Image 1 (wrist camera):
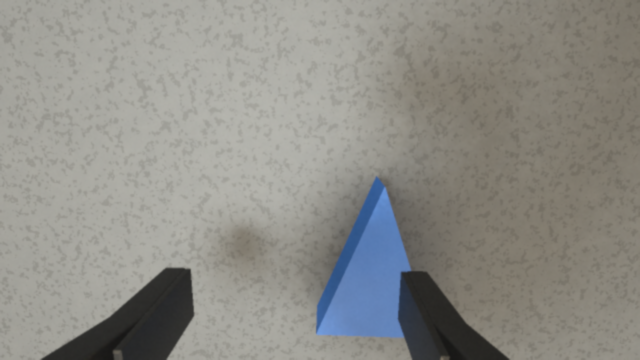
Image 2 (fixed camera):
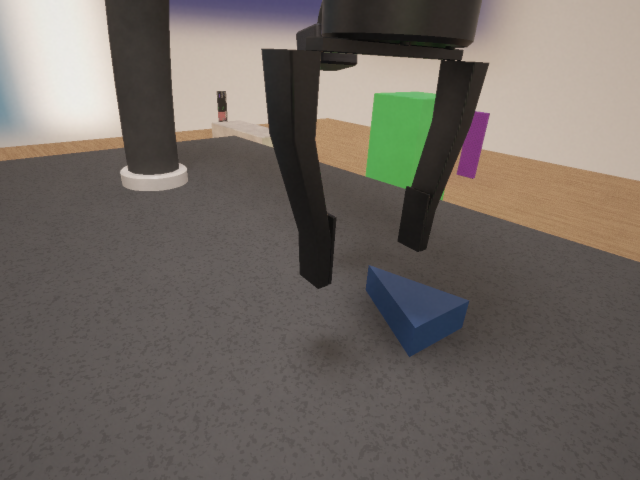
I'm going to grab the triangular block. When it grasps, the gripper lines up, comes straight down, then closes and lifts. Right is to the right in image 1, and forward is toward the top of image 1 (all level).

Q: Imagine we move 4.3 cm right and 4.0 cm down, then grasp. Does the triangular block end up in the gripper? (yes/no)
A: yes

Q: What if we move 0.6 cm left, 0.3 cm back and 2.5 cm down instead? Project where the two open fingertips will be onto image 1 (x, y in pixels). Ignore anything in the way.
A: (201, 267) and (372, 270)
